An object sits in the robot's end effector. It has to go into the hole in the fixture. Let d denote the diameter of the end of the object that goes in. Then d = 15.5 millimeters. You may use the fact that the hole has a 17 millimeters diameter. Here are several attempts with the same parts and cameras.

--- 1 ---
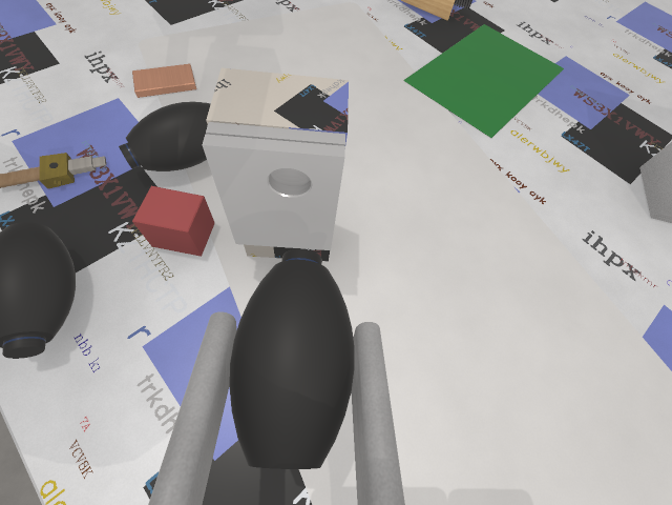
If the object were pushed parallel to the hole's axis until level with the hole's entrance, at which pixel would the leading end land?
[307, 198]
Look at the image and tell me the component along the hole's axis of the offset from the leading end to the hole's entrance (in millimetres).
28 mm

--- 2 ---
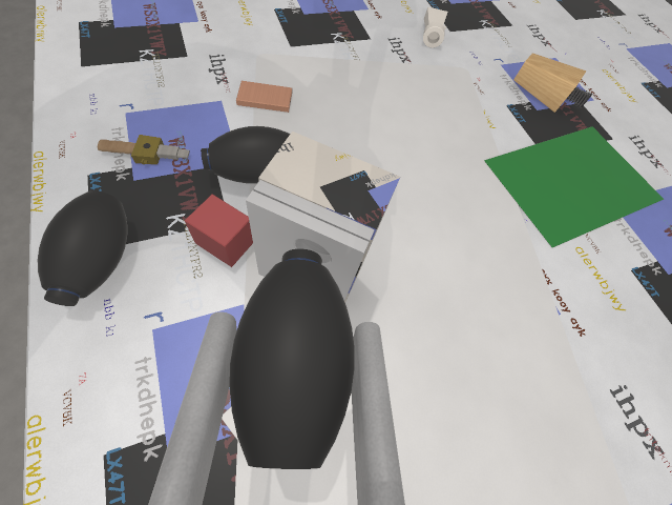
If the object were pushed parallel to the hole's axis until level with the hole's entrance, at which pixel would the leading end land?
[313, 238]
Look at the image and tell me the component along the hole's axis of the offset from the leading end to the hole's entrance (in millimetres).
10 mm

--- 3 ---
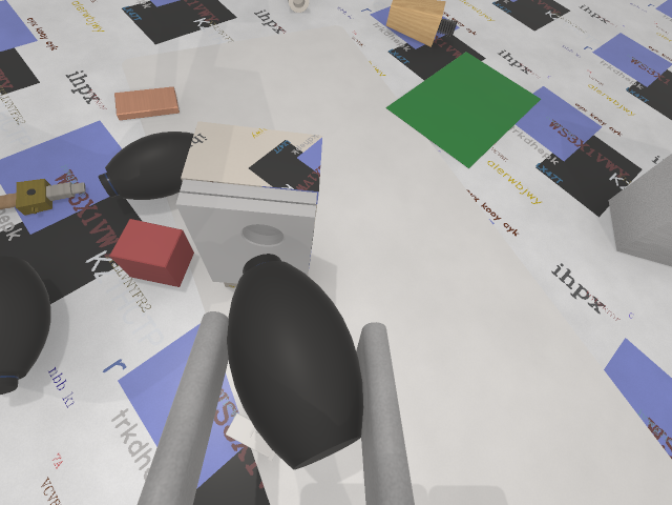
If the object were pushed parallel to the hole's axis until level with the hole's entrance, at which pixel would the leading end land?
[266, 234]
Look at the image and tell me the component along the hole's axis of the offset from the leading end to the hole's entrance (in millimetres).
14 mm

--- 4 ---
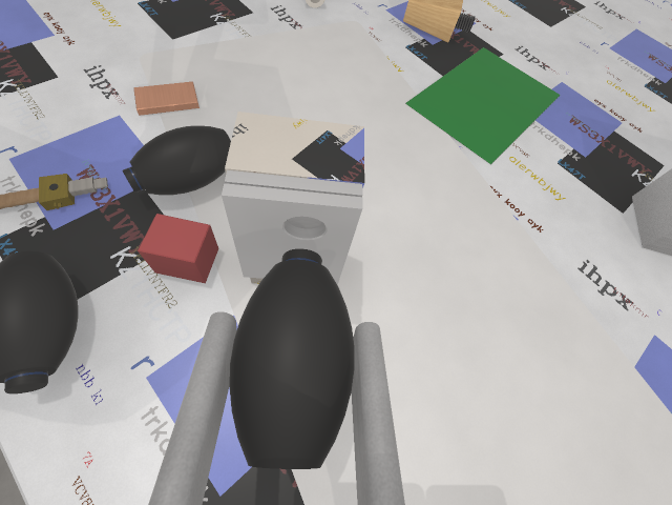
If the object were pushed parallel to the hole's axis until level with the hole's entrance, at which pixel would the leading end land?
[304, 228]
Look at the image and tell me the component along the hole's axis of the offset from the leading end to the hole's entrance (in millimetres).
13 mm

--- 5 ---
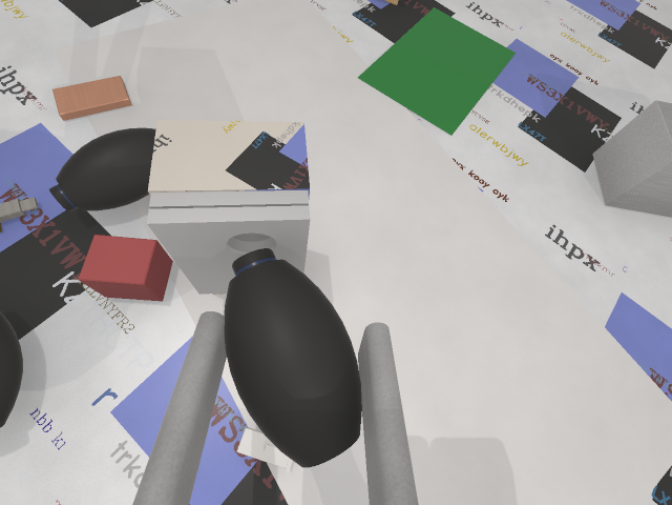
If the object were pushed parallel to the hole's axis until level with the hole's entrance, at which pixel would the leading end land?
[252, 244]
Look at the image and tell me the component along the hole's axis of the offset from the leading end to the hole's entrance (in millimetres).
5 mm

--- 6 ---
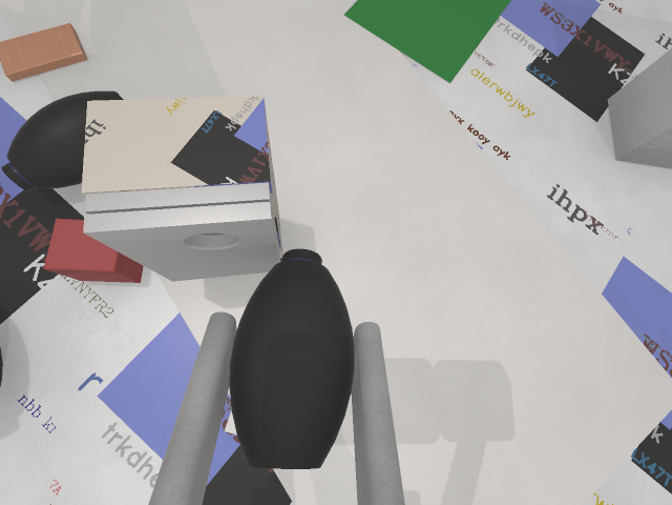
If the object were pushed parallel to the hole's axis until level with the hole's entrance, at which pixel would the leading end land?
[301, 248]
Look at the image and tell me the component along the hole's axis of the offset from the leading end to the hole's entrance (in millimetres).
4 mm

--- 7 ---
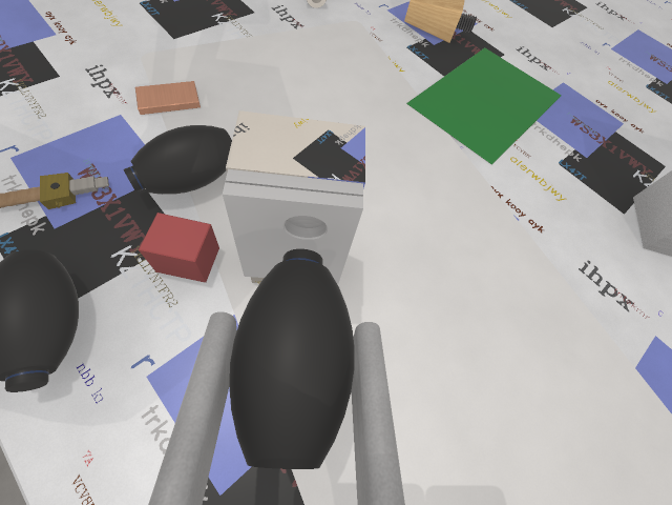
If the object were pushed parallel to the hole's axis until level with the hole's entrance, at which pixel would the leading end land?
[305, 228]
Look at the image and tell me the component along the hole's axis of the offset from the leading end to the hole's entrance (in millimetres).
13 mm

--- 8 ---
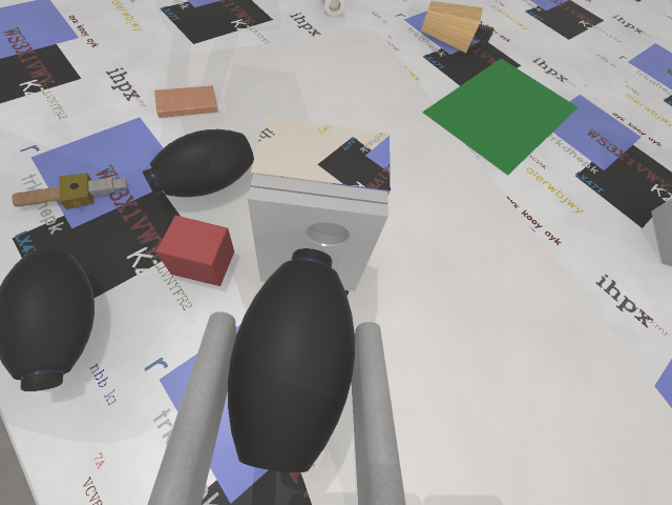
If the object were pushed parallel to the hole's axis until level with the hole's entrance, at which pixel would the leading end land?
[315, 231]
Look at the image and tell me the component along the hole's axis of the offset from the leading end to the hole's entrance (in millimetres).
11 mm
